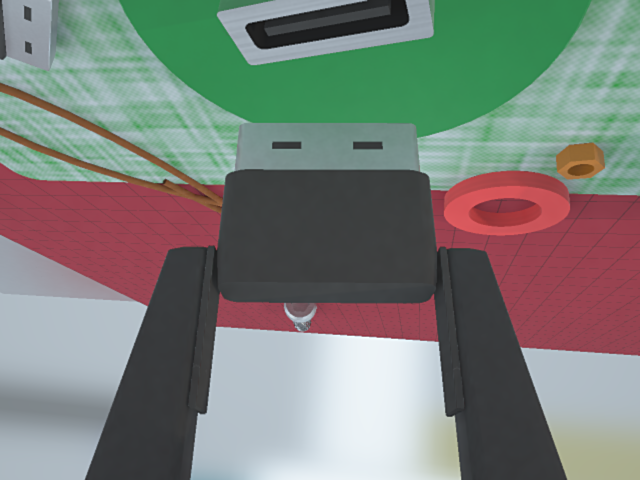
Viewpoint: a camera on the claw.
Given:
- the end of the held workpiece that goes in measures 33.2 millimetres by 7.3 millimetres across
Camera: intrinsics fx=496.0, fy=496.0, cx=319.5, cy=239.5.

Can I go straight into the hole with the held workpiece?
Not yet. Tilt the held workpiece's back end 5° left and 6° farther from the camera, pivoting on its leading end. Turn it 18° counterclockwise, as seen from its back end. Shift the held workpiece 3.1 mm left and 2.4 mm closer to the camera. Then guide it straight in.
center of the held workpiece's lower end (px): x=327, y=134
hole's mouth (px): x=324, y=24
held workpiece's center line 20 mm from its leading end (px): x=326, y=226
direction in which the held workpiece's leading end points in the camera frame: [0.01, -0.90, 0.45]
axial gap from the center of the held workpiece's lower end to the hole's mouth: 24.3 mm
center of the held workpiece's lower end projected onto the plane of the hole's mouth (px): x=338, y=35
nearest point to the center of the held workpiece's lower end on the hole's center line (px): x=312, y=125
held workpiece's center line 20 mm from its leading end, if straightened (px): x=316, y=231
